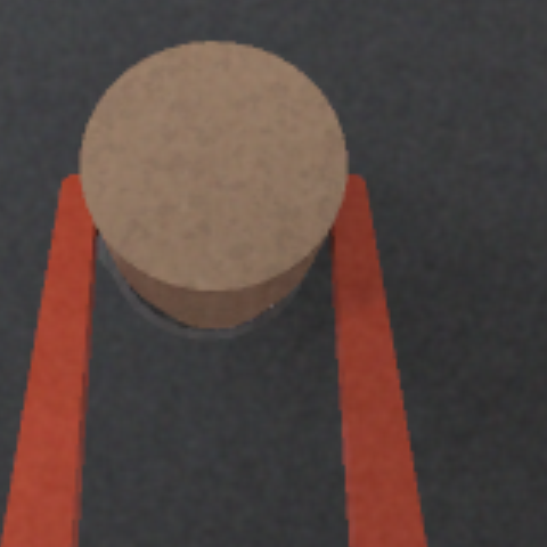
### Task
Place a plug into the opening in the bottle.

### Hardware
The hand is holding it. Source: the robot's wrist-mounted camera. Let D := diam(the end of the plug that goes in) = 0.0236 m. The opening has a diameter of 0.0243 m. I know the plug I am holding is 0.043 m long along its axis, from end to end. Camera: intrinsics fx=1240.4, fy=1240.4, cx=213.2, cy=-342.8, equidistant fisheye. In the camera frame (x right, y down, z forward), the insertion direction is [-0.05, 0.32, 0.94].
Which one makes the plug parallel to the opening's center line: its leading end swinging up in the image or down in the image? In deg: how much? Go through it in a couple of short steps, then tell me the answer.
Leading end at [213, 259]
30 mm back along its center line: [213, 198]
If it were straight, that would be at [228, 303]
The difference has a component of 102.3 px up in the image
At about 9.36 px/mm, that's 102.3 / 9.36 = 10.9 mm
Its back end leans asin(10.9 / 30) = 21° that way, so its leading end points down in the image
Answer: up, 21°

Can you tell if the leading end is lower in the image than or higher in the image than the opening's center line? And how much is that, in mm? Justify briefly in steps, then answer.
Leading end at [213, 259], opening at [210, 243]
Gap along the axis ≈ 7.7 mm
Pushed straight in, it lands at [210, 251]
Its miss has a component of 7.8 px down in the image
Scale that way ≈ 7.31 px/mm
Offset = 7.8 / 7.31 = 1.1 mm
Answer: lower, 1.1 mm

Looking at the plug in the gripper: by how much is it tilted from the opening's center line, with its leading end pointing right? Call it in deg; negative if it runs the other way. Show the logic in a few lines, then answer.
Leading end at [213, 259]
30 mm back along its center line: [213, 198]
If it were straight, that would be at [228, 303]
The difference has a component of 13.9 px left
At about 9.82 px/mm, that's 13.9 / 9.82 = 1.4 mm
Its back end leans asin(1.4 / 30) = 3° that way, so its leading end points right
Answer: 3
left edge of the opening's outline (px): [117, 242]
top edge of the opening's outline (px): [210, 154]
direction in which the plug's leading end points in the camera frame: [0.00, 0.65, 0.76]
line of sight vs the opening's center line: 9°
